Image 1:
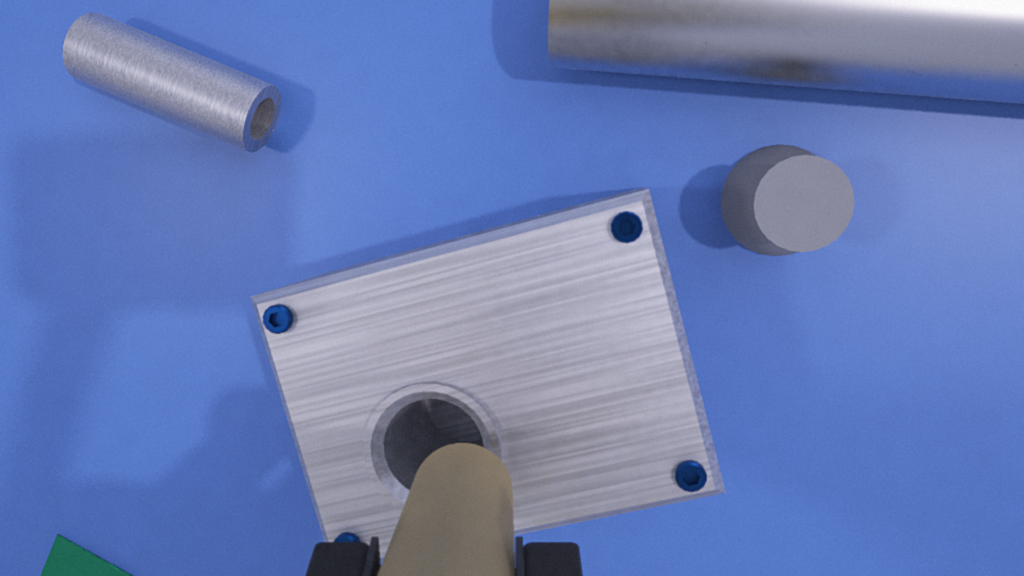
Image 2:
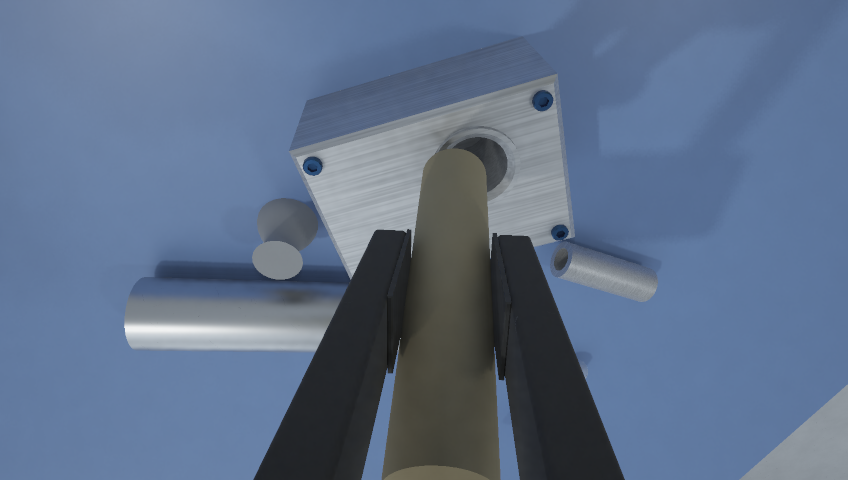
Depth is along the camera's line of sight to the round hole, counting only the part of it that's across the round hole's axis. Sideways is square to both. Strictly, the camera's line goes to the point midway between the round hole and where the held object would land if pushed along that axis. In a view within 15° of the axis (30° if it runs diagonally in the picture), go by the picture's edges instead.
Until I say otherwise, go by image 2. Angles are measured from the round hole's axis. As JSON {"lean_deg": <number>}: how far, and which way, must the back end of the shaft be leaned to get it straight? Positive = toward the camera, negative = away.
{"lean_deg": 2}
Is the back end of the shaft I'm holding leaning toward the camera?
No.
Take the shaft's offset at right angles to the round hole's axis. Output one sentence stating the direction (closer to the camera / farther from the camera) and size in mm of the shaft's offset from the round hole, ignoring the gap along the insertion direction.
The shaft is 6 mm closer to the camera.
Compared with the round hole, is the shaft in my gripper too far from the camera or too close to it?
It's too close to the camera.
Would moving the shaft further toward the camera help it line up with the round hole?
No
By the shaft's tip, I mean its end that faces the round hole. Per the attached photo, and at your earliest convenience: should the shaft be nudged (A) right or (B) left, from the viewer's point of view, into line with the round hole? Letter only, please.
A
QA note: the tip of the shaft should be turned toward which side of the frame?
Left
